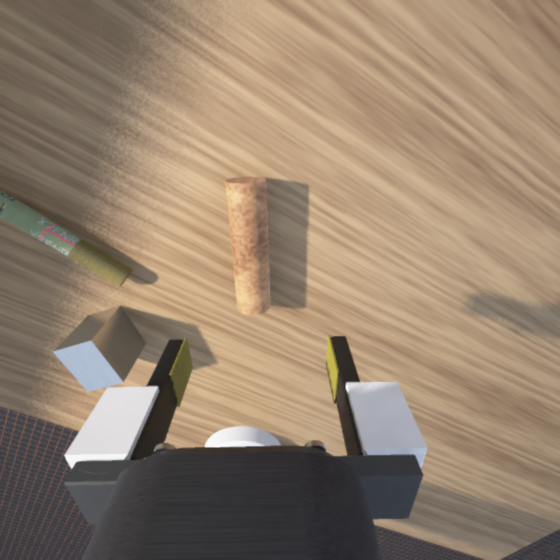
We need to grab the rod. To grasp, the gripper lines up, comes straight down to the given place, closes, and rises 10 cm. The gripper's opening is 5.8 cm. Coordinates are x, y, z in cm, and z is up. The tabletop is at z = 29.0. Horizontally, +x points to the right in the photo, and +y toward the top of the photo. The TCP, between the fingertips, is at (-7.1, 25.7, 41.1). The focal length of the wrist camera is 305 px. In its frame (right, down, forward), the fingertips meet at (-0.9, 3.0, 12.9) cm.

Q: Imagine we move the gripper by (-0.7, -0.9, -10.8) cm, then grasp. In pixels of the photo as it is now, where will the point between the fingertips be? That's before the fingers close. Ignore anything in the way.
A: (257, 263)

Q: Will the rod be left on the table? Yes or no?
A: No

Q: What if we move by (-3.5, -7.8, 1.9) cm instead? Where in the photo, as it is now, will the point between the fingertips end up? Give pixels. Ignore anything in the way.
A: (190, 501)

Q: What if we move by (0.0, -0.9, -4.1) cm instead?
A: (263, 314)
